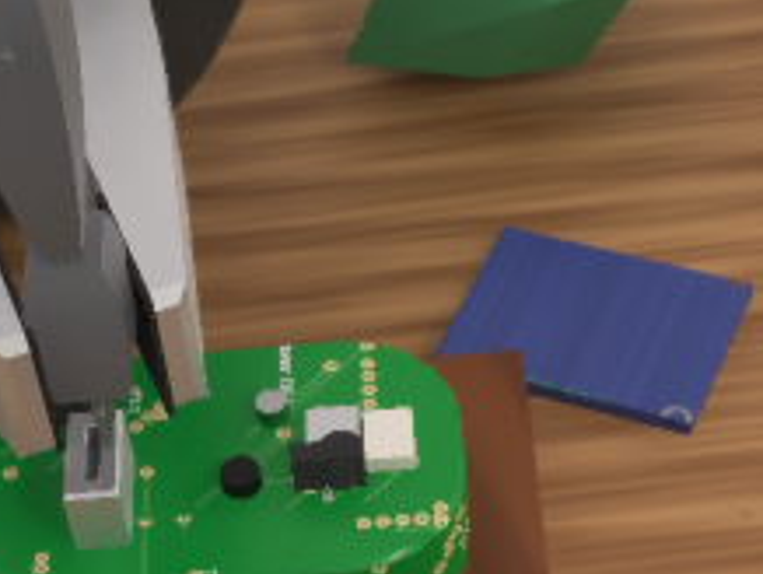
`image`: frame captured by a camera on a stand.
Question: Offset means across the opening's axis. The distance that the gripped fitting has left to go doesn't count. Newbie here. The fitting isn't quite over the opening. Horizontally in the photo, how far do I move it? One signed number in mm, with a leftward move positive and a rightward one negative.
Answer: +2 mm
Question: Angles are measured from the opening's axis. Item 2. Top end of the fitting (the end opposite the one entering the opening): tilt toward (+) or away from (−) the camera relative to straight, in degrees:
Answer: -2°
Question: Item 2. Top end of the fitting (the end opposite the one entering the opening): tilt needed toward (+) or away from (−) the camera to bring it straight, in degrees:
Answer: 2°
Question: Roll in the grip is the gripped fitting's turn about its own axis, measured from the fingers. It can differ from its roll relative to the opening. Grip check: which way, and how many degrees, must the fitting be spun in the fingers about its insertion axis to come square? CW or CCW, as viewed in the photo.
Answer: CCW 19°
